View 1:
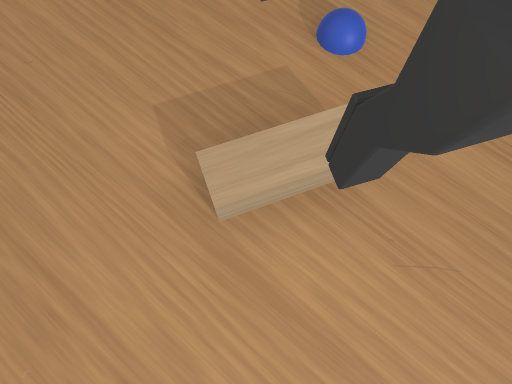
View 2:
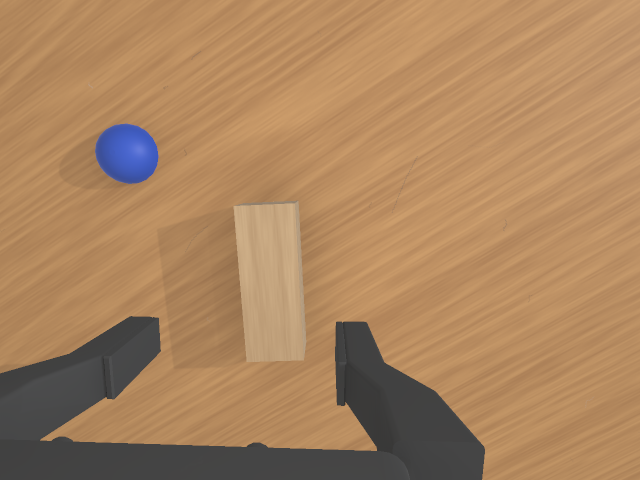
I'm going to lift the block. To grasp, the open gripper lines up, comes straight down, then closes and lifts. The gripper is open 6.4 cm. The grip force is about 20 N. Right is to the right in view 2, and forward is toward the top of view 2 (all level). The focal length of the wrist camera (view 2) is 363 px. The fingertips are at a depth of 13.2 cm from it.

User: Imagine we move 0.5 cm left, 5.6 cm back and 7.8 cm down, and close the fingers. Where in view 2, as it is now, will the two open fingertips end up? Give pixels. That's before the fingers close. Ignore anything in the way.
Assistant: (216, 367) and (323, 370)

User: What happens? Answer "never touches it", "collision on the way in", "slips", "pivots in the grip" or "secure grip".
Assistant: never touches it

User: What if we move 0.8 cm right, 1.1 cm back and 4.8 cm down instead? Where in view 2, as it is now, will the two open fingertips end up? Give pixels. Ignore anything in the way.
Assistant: (221, 315) and (349, 318)

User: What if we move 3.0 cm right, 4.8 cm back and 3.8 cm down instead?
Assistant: (264, 393) and (395, 397)

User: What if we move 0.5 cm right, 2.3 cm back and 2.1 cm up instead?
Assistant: (152, 429) and (353, 435)

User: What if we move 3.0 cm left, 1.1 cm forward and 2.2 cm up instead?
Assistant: (27, 331) and (237, 336)

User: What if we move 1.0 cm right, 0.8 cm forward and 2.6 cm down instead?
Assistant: (210, 291) and (358, 294)

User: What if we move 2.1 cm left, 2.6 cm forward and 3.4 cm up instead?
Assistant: (14, 293) and (256, 298)

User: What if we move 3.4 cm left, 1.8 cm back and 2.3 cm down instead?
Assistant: (110, 350) and (255, 353)
